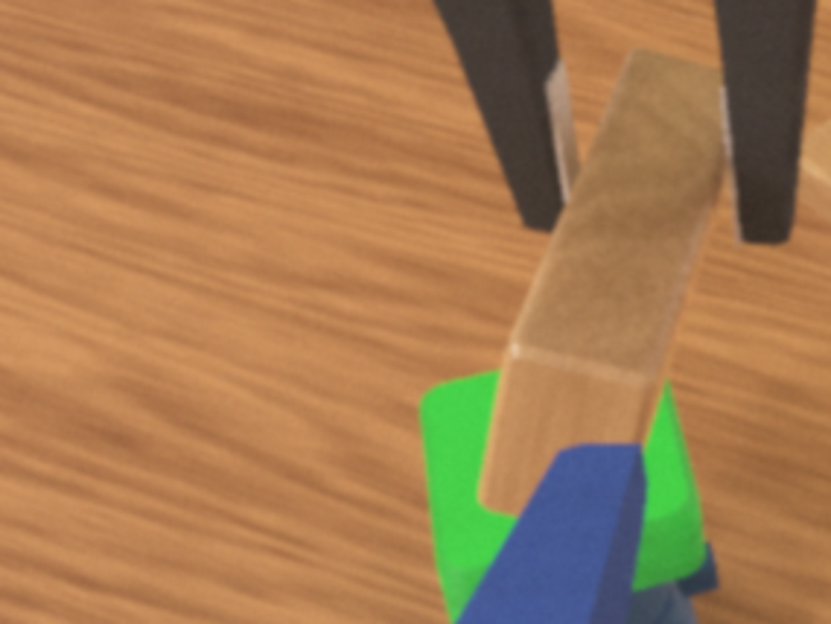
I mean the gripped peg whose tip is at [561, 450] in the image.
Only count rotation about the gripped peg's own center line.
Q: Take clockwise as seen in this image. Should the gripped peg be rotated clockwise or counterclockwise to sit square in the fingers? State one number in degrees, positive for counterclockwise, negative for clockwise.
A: 15

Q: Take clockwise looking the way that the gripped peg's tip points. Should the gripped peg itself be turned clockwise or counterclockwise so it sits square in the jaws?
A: clockwise
